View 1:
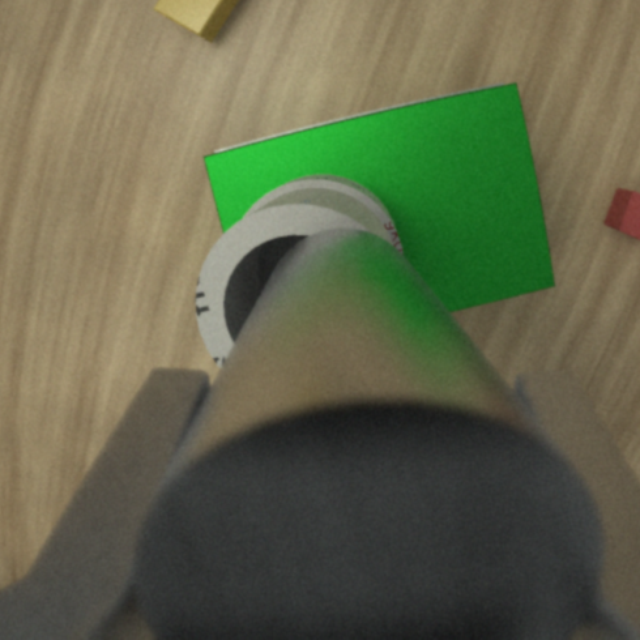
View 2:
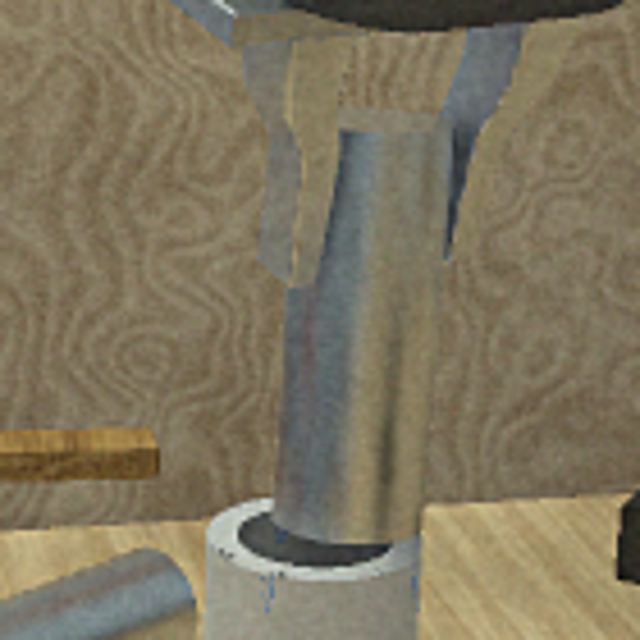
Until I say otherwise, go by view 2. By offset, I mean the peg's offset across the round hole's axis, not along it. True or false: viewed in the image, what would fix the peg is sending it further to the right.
False

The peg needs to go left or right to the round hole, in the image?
Left

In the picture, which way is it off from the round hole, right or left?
right

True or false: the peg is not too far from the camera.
False

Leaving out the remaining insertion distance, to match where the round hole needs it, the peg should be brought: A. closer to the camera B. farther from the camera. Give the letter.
A

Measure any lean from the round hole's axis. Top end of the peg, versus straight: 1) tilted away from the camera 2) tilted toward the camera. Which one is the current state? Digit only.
1

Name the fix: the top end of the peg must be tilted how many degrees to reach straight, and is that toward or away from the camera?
4.0 degrees toward the camera

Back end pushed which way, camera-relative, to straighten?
Toward the camera.
